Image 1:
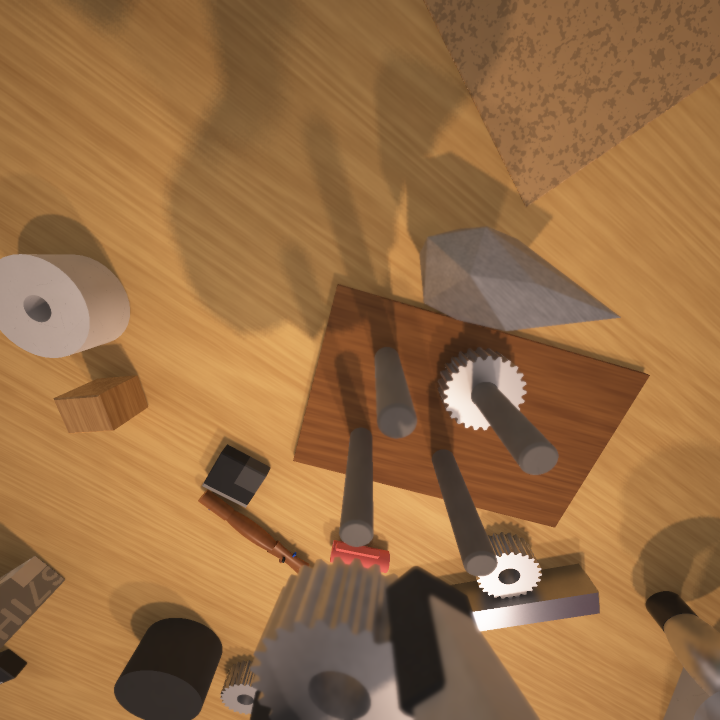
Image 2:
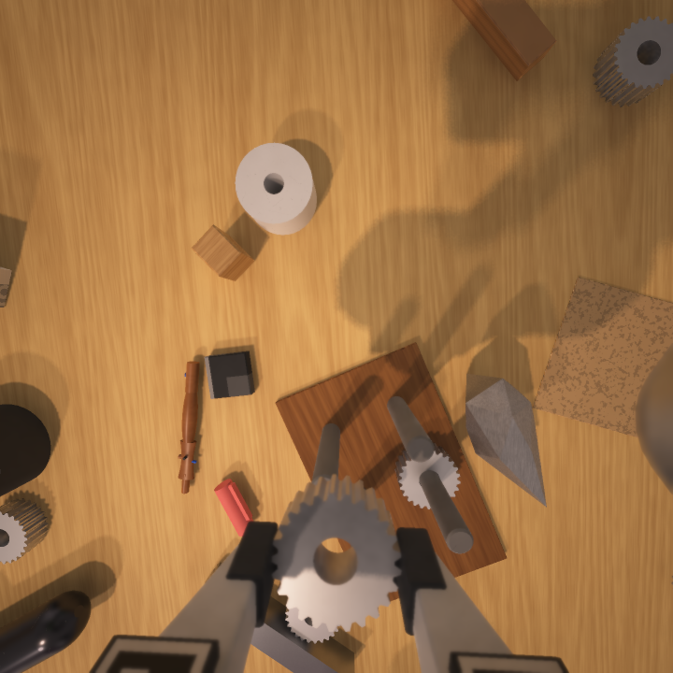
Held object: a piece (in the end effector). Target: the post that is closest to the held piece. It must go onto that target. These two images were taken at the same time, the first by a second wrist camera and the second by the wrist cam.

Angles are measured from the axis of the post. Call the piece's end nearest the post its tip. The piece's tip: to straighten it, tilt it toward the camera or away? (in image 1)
Toward, by 5°.

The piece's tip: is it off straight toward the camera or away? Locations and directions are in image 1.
Away, by 5°.

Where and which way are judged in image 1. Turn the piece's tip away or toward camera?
toward

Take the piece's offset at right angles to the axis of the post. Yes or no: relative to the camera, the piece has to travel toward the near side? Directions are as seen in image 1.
No

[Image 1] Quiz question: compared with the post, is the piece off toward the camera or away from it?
Toward it

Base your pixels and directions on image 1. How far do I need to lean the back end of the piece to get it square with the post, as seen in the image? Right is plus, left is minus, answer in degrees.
8°

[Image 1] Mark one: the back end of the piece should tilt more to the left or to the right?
right
